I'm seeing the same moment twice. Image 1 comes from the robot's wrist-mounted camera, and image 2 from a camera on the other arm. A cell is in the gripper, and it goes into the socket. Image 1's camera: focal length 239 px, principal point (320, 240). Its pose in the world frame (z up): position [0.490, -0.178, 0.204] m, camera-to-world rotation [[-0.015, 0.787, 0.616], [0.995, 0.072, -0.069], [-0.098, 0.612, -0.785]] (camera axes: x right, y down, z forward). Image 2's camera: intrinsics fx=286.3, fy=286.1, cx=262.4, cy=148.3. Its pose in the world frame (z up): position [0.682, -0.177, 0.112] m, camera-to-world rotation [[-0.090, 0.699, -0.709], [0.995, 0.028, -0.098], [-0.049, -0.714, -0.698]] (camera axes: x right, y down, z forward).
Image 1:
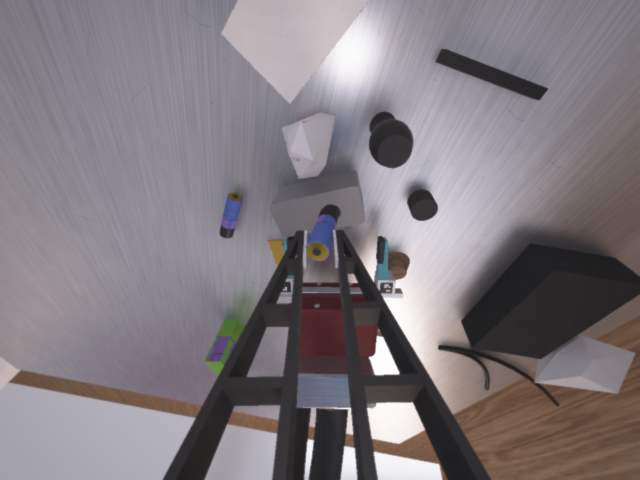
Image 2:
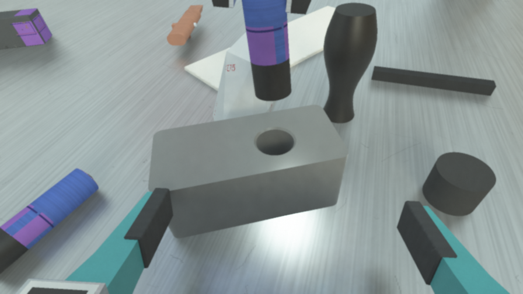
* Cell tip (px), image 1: (328, 215)
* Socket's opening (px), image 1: (330, 213)
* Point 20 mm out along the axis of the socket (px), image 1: (329, 226)
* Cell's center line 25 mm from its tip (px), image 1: (323, 230)
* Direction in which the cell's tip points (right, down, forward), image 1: [0.17, -0.51, 0.84]
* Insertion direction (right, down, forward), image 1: [0.10, -0.61, 0.78]
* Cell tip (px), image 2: (273, 93)
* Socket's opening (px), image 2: (274, 140)
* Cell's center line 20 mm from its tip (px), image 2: (268, 41)
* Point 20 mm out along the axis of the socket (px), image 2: (273, 100)
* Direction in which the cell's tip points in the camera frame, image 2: [0.11, 0.79, 0.60]
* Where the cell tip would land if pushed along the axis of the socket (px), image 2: (274, 126)
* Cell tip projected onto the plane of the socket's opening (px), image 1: (330, 204)

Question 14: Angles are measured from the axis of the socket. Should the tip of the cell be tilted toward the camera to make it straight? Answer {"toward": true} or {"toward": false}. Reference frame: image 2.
{"toward": false}

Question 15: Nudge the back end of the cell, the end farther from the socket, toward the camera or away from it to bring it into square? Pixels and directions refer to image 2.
Toward the camera

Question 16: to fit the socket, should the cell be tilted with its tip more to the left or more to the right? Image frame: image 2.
left

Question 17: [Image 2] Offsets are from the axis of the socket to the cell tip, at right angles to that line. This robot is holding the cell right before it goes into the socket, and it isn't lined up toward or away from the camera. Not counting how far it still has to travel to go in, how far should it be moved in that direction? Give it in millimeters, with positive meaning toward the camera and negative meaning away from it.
+8.7 mm

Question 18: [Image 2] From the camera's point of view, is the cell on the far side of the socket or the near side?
The far side

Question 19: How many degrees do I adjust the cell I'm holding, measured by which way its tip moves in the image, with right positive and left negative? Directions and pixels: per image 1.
-5°

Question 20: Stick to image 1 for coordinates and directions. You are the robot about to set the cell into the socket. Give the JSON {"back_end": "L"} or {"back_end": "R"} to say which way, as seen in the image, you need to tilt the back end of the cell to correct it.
{"back_end": "R"}

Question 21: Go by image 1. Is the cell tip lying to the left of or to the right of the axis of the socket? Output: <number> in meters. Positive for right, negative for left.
-0.0014
